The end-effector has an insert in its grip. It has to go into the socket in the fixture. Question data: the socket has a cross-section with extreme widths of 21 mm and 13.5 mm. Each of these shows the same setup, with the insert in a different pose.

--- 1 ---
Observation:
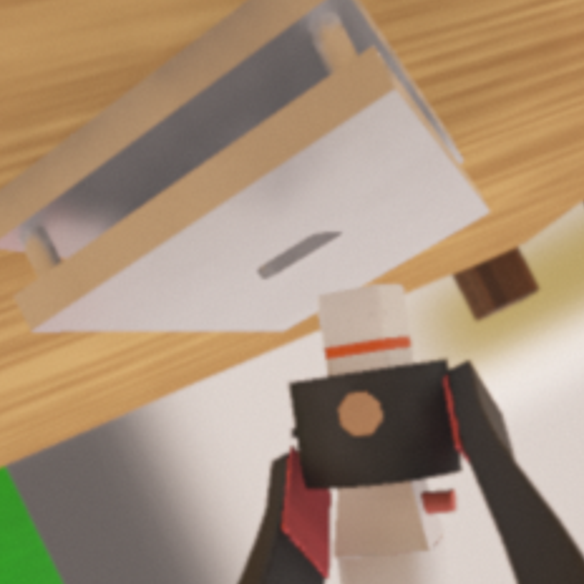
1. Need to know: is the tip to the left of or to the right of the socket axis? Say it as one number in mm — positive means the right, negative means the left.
8
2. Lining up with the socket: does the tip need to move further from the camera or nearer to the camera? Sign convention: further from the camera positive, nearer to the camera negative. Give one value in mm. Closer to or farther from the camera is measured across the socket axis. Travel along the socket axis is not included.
7
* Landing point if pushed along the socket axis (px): (323, 230)
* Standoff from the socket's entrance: 14 mm

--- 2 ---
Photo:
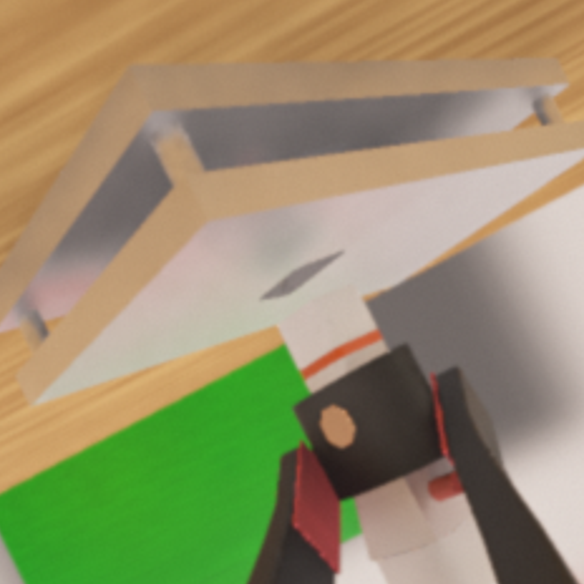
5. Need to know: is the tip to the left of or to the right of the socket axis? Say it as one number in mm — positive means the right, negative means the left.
0
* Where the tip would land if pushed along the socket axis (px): (296, 278)
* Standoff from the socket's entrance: 7 mm

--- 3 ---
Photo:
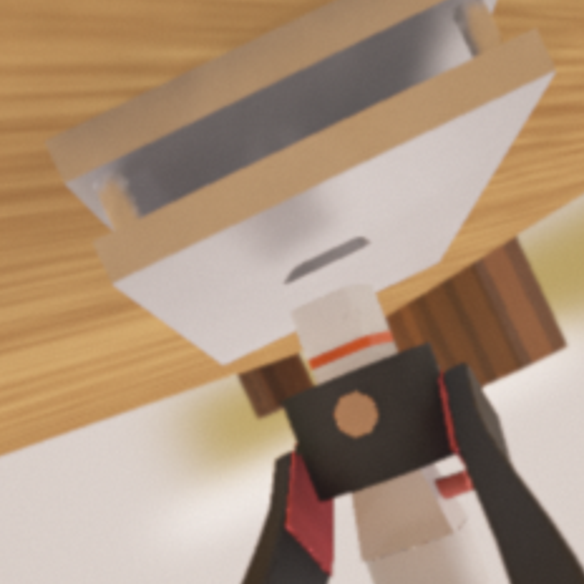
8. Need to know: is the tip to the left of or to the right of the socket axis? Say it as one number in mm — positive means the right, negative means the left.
-4
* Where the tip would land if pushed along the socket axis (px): (309, 266)
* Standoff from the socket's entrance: 8 mm

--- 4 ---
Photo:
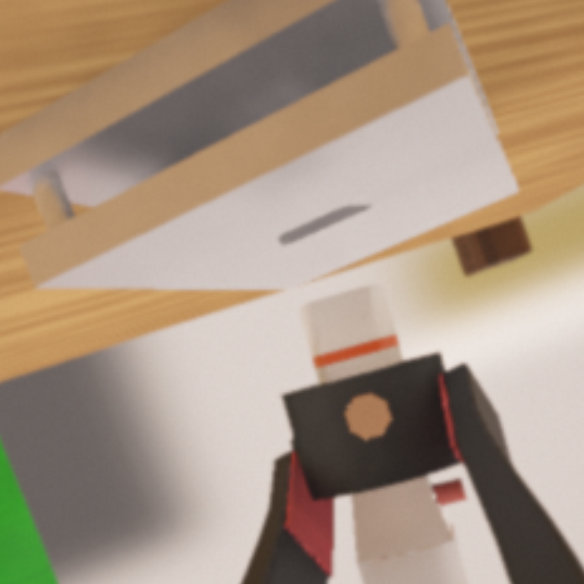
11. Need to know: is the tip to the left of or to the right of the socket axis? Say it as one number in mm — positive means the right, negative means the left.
-1
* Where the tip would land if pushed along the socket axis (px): (313, 227)
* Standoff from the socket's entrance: 15 mm

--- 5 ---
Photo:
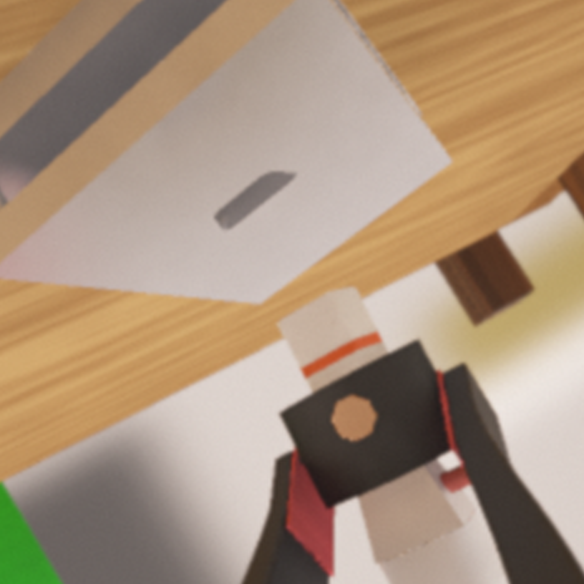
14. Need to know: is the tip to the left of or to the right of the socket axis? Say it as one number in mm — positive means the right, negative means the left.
-1
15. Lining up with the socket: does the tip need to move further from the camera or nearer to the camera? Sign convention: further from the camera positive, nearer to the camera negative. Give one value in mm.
4
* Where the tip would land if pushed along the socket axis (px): (242, 195)
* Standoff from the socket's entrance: 28 mm

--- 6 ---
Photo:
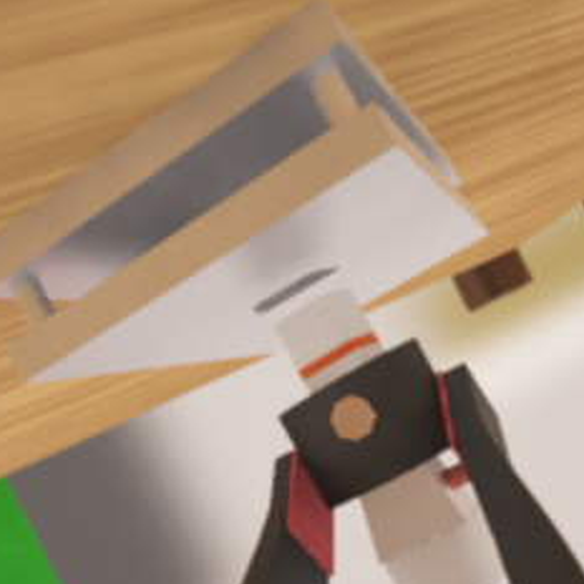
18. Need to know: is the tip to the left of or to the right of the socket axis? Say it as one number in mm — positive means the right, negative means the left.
1
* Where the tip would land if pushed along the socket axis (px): (295, 287)
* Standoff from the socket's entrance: 5 mm

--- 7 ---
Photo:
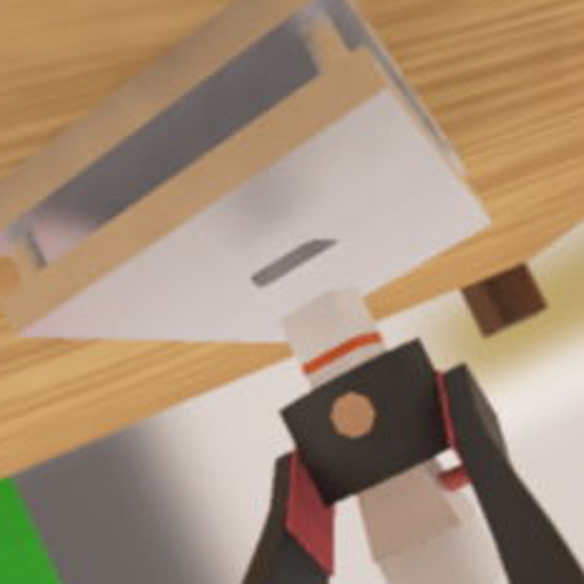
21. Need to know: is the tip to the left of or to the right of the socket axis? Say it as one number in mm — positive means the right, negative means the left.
0
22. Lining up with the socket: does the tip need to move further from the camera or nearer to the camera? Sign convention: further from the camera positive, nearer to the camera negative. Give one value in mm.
0
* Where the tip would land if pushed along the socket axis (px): (290, 261)
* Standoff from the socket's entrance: 11 mm

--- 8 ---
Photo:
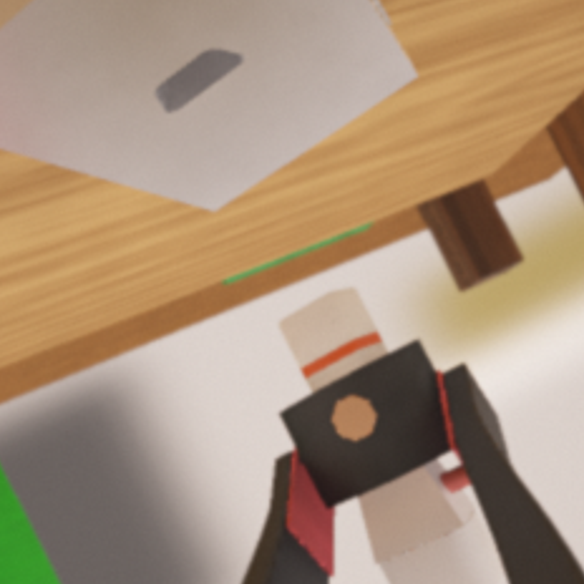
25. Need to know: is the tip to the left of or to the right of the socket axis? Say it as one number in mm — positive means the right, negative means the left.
0
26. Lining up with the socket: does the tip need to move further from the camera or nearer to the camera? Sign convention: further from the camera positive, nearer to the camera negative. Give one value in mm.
0
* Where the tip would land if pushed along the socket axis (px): (195, 78)
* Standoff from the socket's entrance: 53 mm
